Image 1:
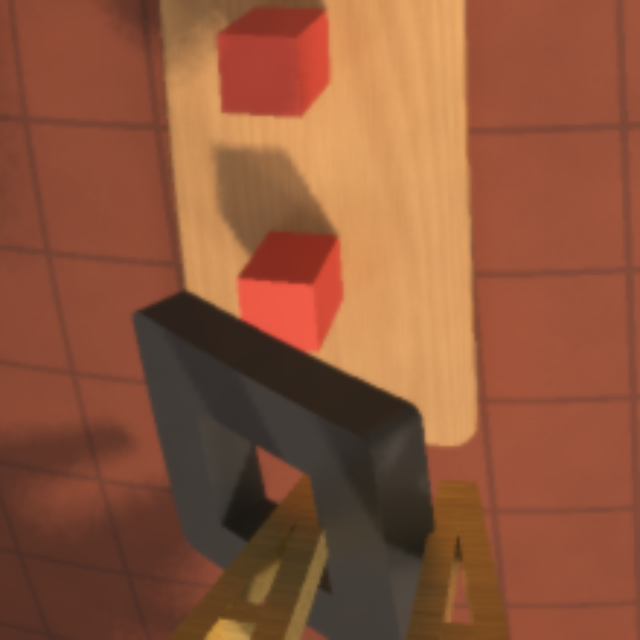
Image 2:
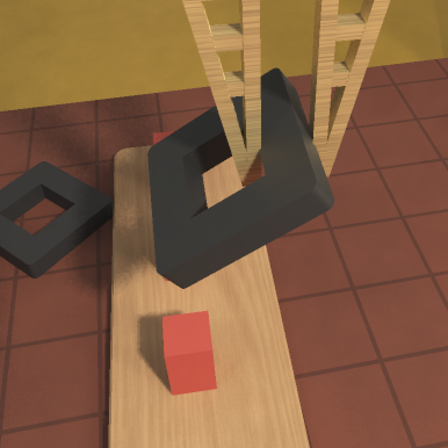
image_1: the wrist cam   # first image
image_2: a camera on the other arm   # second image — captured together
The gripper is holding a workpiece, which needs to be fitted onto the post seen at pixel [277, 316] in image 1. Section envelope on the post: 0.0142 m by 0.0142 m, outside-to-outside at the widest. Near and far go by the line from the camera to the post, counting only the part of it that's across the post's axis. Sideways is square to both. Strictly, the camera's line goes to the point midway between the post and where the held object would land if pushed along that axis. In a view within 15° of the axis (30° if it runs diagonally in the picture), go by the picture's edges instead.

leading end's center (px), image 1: (309, 472)
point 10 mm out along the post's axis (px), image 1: (262, 342)
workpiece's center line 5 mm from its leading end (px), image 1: (282, 490)
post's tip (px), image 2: (186, 333)
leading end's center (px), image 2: (240, 183)
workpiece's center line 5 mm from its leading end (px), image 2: (229, 173)
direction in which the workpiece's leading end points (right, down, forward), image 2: [0.53, 0.51, 0.67]
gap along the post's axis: 54 mm
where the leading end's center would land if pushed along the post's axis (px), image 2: (246, 309)
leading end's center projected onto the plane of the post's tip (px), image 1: (378, 297)
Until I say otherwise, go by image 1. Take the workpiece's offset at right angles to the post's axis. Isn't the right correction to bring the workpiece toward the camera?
No
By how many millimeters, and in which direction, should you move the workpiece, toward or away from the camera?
13 mm away from the camera
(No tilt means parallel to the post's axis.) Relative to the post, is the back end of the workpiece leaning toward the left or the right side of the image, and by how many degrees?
Toward the left side, 27.6 degrees
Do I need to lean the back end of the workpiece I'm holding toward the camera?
Yes.
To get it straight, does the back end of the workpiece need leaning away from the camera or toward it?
Toward the camera
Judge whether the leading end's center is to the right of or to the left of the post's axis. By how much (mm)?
15 mm right
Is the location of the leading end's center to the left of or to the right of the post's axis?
right
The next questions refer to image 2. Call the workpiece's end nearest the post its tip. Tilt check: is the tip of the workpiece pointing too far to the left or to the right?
right
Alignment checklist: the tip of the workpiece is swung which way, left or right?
right
